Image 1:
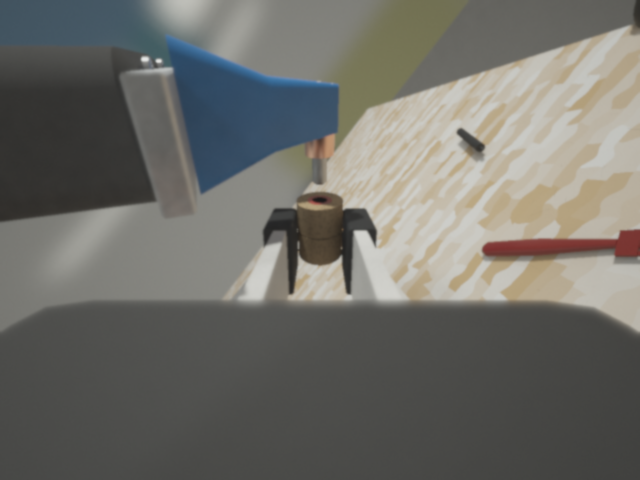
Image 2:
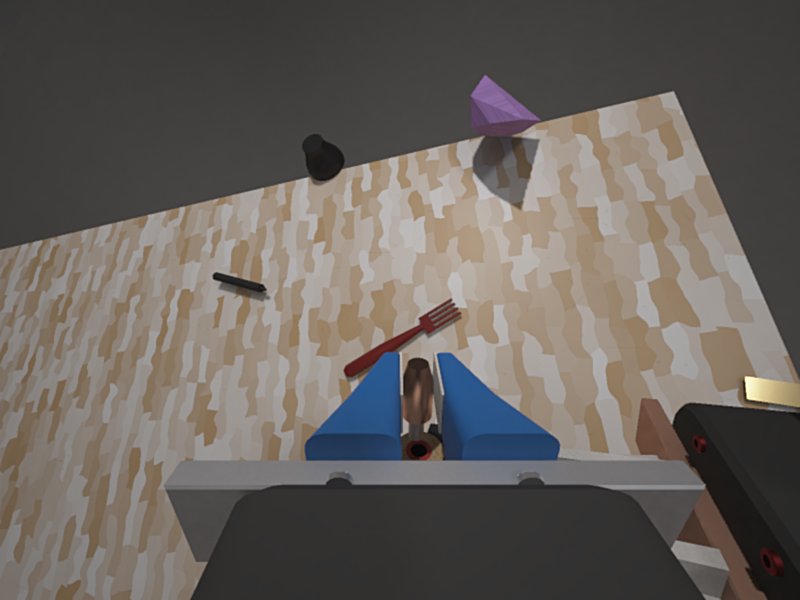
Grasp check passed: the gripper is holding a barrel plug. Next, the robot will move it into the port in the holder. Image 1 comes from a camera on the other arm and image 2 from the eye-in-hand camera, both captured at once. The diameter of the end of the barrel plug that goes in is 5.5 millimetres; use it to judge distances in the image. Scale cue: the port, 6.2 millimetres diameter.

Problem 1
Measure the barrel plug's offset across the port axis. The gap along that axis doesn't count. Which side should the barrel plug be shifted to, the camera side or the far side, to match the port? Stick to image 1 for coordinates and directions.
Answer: The camera side, 1 mm.
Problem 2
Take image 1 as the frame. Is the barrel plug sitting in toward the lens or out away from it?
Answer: out
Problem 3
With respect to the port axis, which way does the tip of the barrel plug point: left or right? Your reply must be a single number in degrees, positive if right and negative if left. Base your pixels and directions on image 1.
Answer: 0.0
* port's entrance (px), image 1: [319, 200]
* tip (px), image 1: [319, 183]
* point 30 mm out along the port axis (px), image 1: [319, 118]
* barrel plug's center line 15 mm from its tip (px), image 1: [319, 143]
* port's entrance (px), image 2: [418, 450]
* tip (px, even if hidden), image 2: [416, 436]
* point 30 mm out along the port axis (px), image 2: [421, 384]
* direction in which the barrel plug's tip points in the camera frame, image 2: [0.00, 0.92, 0.40]
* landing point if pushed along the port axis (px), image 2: [415, 449]
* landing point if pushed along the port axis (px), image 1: [319, 198]
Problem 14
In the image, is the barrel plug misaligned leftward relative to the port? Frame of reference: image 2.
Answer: Yes
